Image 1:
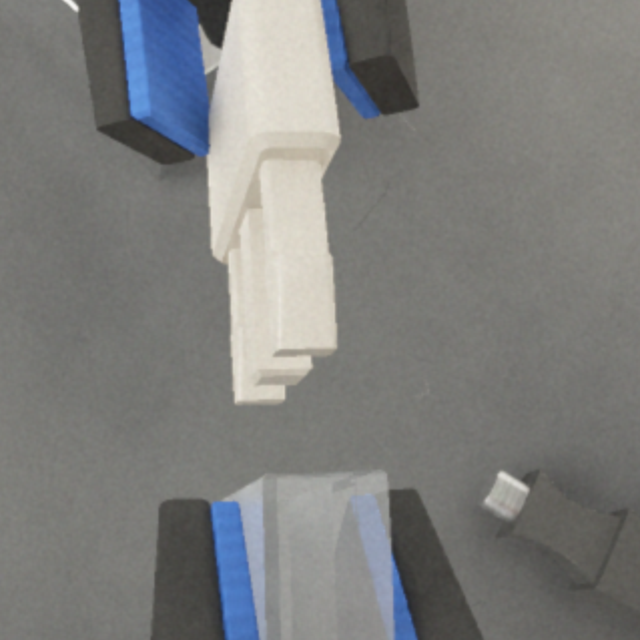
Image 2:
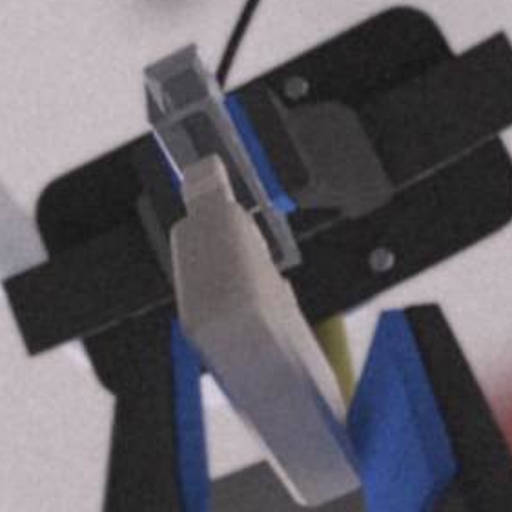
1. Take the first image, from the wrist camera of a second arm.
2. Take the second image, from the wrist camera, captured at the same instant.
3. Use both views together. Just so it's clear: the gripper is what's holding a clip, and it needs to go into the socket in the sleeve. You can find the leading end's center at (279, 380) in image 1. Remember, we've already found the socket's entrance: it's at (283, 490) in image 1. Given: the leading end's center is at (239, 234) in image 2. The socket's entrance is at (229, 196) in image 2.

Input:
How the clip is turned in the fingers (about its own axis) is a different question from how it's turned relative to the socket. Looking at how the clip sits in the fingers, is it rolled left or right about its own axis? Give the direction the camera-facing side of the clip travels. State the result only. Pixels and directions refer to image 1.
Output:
right
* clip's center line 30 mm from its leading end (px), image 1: (258, 94)
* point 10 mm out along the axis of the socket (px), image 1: (278, 381)
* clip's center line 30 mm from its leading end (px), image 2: (278, 390)
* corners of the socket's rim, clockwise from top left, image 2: (163, 127), (204, 106), (287, 259), (250, 276)
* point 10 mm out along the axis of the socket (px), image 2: (238, 233)
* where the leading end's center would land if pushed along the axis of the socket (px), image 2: (229, 196)
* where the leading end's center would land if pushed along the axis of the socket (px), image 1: (284, 490)
